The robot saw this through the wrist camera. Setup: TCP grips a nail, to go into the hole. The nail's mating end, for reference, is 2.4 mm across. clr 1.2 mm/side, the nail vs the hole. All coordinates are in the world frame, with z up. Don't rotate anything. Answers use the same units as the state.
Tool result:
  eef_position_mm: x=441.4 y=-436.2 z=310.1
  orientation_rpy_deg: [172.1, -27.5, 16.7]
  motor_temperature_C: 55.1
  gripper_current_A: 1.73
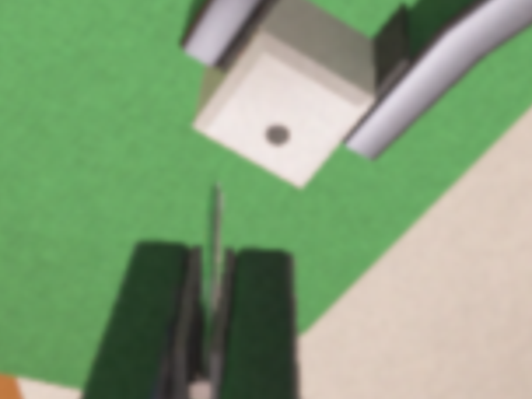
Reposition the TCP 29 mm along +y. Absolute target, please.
x=441.4 y=-407.2 z=310.1
